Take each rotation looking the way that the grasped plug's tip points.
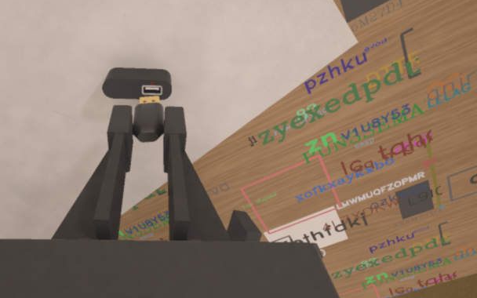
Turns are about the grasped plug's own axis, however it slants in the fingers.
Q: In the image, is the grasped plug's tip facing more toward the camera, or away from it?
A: away
